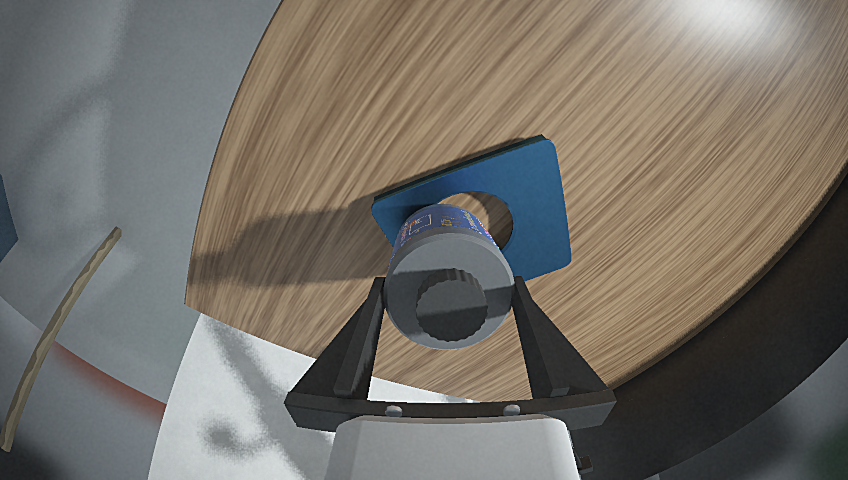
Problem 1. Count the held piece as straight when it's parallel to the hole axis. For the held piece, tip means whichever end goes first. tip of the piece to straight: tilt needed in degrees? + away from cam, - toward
-22°
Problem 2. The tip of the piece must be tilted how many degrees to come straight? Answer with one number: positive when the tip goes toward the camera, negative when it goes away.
+22°
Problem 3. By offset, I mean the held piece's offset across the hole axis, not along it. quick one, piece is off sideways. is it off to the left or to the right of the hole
to the left
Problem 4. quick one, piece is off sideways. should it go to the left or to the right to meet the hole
to the right
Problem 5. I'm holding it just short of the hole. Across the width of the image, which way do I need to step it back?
To the right.
